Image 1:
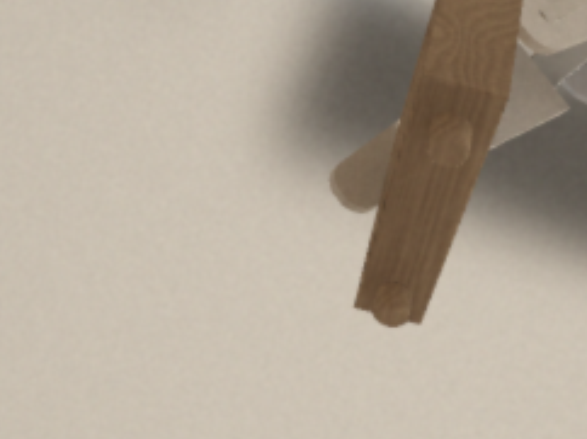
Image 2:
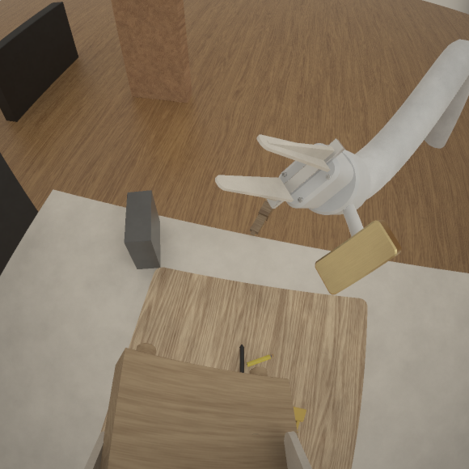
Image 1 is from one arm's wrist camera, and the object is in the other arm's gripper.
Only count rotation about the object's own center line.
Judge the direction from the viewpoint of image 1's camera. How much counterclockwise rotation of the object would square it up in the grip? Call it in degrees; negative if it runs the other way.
-24
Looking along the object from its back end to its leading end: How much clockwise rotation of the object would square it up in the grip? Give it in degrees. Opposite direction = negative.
-24
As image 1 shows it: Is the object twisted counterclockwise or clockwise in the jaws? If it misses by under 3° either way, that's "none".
Counterclockwise
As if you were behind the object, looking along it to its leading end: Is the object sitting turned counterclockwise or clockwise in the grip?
Clockwise
